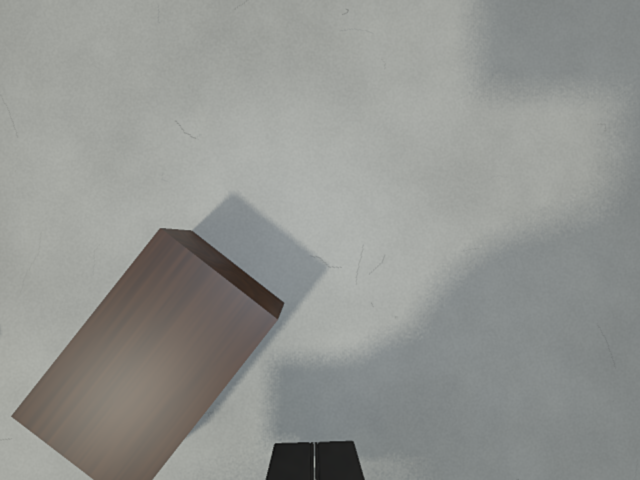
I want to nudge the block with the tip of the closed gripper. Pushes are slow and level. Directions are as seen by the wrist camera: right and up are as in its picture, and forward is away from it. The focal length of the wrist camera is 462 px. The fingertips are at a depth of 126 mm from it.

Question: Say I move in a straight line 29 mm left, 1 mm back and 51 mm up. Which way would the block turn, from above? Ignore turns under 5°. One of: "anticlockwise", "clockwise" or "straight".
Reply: anticlockwise
